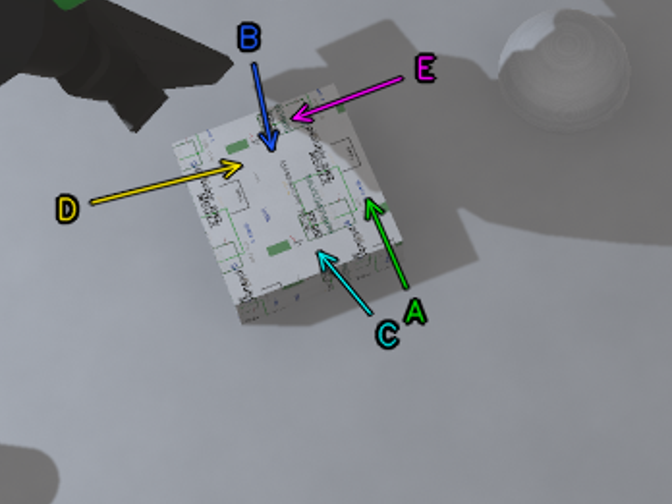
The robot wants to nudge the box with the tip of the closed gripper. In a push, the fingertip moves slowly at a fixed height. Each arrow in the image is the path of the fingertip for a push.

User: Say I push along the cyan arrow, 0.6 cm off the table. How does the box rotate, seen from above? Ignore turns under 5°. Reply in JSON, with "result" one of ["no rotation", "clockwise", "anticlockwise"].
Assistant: {"result": "no rotation"}
